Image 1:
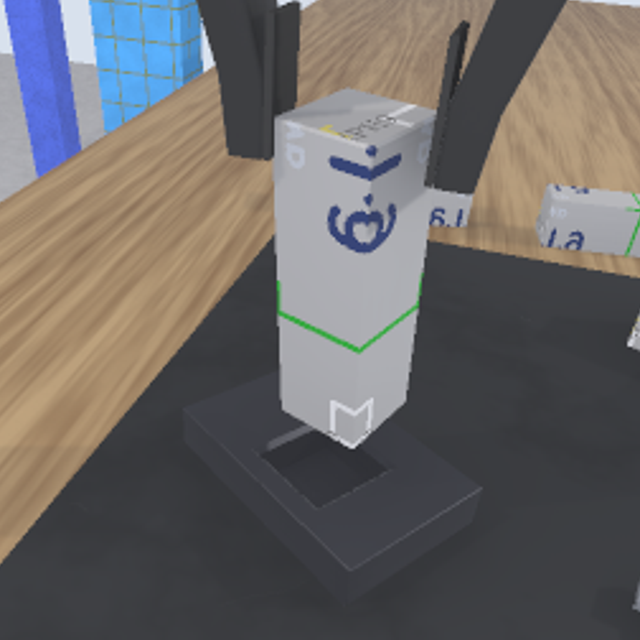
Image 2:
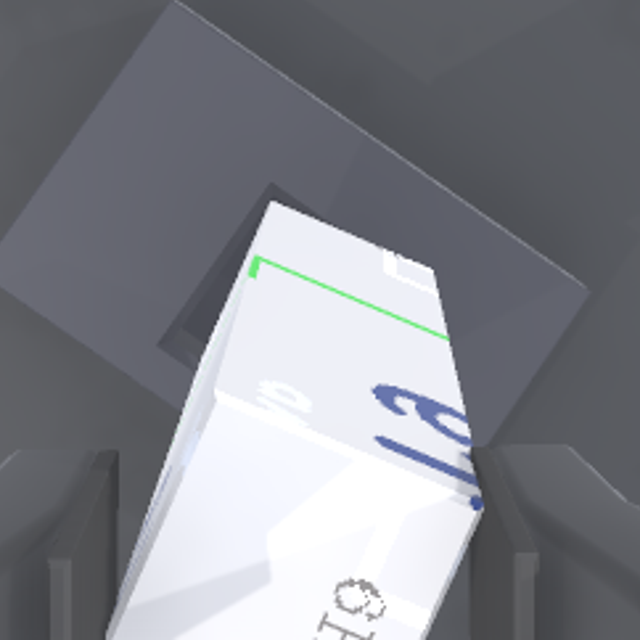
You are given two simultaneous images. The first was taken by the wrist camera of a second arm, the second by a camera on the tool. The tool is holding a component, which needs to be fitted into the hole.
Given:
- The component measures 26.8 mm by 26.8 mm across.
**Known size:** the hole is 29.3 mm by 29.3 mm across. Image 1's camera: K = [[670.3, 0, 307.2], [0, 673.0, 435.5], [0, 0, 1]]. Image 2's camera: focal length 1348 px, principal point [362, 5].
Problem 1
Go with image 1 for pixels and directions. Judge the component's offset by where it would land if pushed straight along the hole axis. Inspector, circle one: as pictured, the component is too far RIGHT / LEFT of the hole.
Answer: Right

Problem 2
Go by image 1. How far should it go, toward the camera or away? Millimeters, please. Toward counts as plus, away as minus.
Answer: +4.0 mm

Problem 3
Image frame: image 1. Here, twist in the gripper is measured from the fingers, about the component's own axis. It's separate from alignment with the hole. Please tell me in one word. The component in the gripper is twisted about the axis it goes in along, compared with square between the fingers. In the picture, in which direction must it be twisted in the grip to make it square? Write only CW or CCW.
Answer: CCW

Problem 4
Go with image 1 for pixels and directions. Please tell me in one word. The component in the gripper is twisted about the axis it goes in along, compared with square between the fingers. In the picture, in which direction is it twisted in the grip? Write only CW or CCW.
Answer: CW

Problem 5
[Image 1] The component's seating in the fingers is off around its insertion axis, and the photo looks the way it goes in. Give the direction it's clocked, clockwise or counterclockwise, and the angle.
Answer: clockwise, 23°

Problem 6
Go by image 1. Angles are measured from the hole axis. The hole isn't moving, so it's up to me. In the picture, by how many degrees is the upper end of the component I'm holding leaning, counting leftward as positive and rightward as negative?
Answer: 3°

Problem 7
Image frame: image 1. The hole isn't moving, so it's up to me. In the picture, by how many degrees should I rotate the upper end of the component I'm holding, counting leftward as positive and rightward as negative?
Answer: -3°

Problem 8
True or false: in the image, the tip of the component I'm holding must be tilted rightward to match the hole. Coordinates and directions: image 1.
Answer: False

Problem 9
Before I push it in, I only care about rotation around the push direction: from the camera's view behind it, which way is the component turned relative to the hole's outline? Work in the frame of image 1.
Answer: Counterclockwise

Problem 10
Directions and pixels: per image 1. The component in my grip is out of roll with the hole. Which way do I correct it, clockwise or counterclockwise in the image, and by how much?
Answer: Clockwise, by 12°.

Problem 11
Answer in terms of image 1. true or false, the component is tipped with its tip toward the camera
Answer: false
